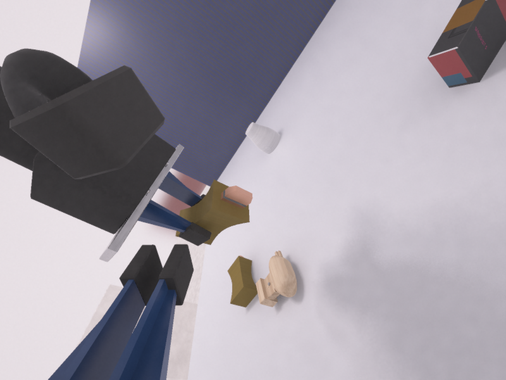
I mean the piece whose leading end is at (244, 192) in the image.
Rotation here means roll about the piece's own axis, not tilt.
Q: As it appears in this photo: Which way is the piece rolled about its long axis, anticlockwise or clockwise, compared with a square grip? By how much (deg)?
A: anticlockwise, 12°
